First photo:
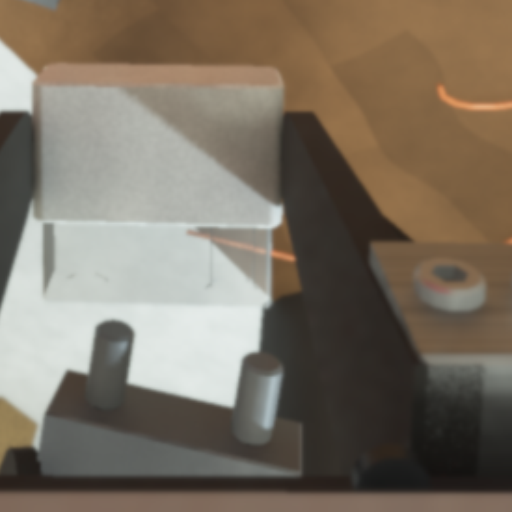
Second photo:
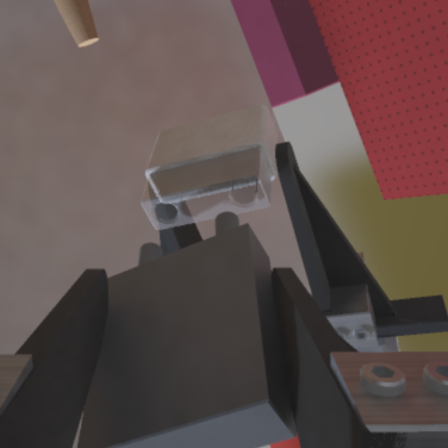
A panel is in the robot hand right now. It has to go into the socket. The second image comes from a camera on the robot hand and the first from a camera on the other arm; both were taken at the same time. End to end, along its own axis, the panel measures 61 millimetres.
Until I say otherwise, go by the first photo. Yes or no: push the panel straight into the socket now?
No. Tilt the panel's back end 8° right, pivoting on its tip. Twist it 6° clockwise, as seen from its back end. Move the panel 5.0 mm left and 3.7 mm away from the camera. Then push it straight in.
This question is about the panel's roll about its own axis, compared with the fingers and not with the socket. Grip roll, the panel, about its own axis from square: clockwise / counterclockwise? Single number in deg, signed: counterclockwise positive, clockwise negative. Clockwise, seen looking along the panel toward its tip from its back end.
27
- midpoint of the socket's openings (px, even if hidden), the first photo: (158, 288)
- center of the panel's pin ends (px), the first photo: (188, 344)
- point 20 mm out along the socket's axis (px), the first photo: (157, 402)
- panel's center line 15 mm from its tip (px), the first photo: (174, 430)
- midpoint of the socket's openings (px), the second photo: (203, 204)
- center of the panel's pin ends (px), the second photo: (188, 235)
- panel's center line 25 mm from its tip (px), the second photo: (186, 302)
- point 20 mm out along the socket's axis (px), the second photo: (194, 255)
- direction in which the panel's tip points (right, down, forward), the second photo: [0.00, -0.56, 0.83]
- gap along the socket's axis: 7.7 mm
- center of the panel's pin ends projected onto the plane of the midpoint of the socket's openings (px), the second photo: (192, 216)
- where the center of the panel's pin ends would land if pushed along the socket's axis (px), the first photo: (188, 299)
